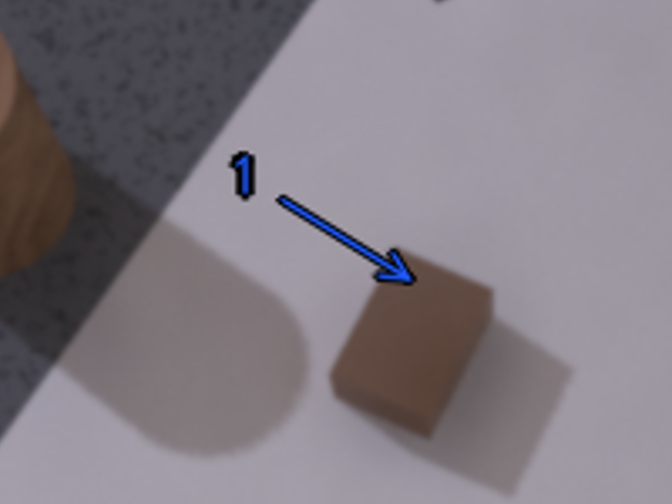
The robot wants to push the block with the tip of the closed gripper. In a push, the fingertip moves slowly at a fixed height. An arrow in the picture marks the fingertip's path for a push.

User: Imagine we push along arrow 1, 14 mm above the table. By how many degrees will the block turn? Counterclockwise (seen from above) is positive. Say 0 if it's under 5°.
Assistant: -20
